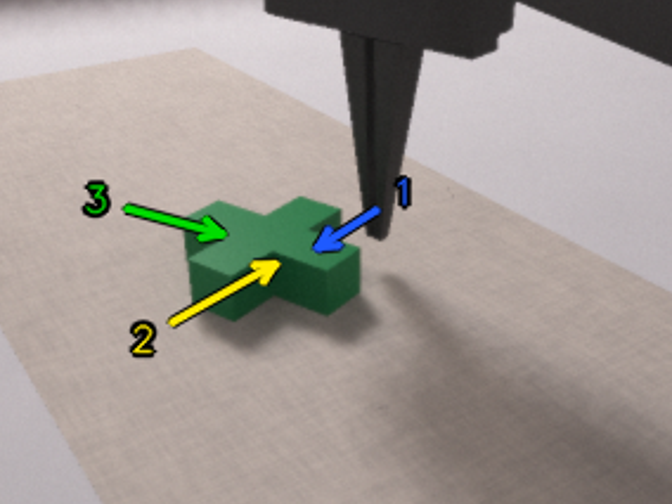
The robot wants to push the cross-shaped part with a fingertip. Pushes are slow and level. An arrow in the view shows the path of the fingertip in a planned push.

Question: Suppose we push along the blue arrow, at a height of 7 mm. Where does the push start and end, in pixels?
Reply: From (376, 210) to (318, 247)

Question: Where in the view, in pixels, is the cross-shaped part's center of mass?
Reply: (269, 254)

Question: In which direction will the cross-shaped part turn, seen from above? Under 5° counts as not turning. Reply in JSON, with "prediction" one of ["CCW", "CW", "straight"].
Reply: {"prediction": "CW"}
